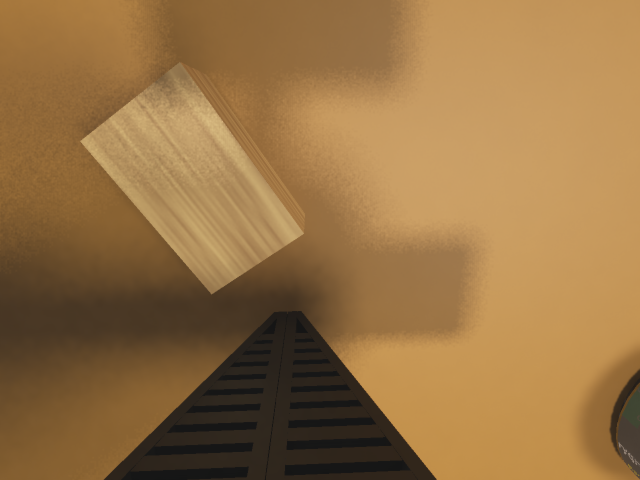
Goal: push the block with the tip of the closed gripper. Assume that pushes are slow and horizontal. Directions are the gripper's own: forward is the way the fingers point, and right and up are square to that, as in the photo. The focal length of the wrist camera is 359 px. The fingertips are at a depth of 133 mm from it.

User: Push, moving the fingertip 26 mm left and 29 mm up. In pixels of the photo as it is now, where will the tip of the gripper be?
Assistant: (209, 257)

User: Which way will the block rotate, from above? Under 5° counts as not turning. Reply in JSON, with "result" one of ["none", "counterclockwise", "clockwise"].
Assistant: {"result": "clockwise"}

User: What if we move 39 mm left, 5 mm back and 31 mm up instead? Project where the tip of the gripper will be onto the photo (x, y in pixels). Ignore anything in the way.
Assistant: (164, 257)

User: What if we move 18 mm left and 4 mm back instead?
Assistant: (237, 335)

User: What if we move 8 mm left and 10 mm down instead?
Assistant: (269, 351)

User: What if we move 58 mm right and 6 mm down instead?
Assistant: (441, 337)
